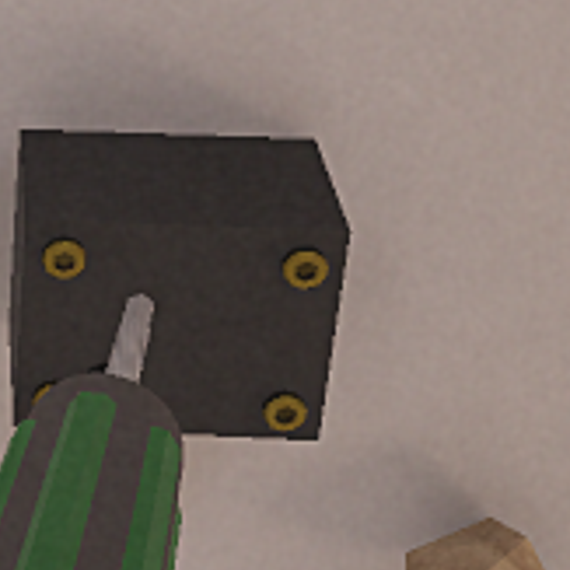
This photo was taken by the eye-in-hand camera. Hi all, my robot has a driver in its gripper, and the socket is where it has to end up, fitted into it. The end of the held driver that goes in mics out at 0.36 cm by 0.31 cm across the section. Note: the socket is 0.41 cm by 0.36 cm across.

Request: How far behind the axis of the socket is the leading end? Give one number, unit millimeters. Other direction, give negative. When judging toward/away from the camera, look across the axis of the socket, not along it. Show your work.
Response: Leading end at x=140, y=306, socket at x=101, y=374
Gap along the axis ≈ 19.0 mm
Pushed straight in, it lands at x=127, y=226
Its miss has a component of 143.7 px toward the viewer
Scale that way ≈ 6.11 px/mm
Offset = 143.7 / 6.11 = 23.5 mm
Final answer: -23.5
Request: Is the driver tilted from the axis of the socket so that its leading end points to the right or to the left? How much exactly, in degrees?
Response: Right, 9°
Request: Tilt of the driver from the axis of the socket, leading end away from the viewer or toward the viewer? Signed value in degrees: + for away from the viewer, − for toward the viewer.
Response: 15
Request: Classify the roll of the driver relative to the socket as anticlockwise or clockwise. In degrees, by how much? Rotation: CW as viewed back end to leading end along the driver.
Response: Unclear from this view: somewhere between 33° clockwise and 5° anticlockwise. A closer look or another angle would help.
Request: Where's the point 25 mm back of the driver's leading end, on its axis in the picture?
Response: x=119, y=385
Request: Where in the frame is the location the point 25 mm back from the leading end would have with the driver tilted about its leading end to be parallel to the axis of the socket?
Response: x=161, y=433
